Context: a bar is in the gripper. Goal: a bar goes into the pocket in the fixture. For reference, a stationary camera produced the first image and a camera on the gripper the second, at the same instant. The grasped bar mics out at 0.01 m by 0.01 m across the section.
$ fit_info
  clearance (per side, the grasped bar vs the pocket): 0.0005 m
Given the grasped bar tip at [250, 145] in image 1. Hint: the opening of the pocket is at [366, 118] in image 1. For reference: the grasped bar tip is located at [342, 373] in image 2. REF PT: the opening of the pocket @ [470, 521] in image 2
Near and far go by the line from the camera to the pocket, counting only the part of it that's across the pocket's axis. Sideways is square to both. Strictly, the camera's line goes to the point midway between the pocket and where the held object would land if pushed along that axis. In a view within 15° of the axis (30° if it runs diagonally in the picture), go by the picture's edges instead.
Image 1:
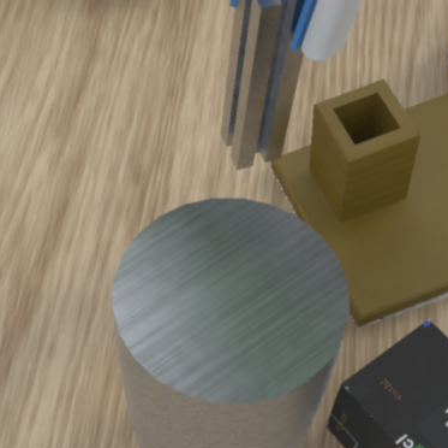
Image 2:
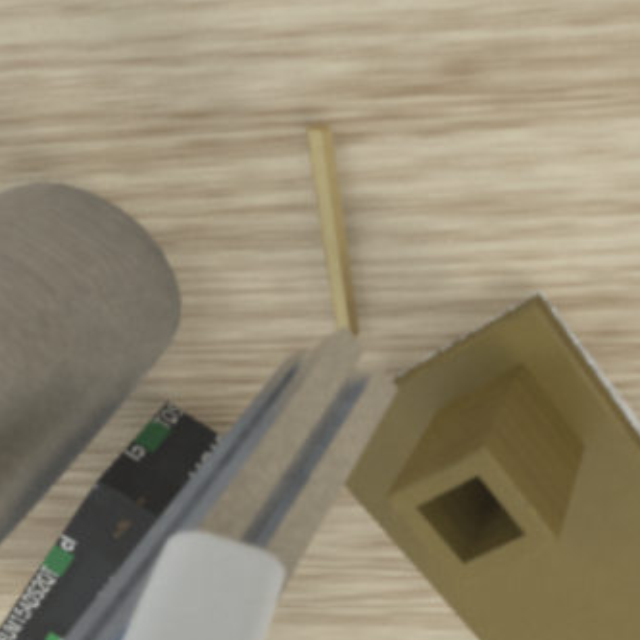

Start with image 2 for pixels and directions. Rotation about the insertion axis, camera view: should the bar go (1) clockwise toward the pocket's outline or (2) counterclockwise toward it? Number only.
2
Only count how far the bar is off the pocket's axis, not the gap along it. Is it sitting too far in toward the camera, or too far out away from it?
Too far in toward the camera
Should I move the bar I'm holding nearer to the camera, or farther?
I should move it farther.
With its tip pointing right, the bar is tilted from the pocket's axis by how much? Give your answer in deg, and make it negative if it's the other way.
-3
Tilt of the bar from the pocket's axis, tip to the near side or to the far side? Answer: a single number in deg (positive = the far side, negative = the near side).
-6
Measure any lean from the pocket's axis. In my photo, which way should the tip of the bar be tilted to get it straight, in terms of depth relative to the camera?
Away from the camera
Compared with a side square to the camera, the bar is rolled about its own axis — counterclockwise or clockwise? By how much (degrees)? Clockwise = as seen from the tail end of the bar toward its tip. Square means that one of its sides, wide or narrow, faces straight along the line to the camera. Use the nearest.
22° clockwise
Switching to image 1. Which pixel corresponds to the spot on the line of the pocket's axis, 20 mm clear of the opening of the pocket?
[375, 55]
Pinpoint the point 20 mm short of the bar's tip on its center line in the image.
[260, 86]
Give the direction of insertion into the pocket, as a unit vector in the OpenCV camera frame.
[0.10, 0.47, 0.87]
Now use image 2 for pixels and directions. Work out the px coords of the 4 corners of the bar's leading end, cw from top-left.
[285, 358], [345, 325], [398, 388], [338, 418]
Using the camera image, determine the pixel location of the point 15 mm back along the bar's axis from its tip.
[290, 449]
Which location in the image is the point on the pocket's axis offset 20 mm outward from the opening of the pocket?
[426, 623]
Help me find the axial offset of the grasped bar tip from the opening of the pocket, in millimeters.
3.4
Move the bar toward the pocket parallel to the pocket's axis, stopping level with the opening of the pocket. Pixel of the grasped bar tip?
[352, 361]
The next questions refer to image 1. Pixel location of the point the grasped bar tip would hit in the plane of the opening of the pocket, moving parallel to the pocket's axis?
[250, 155]
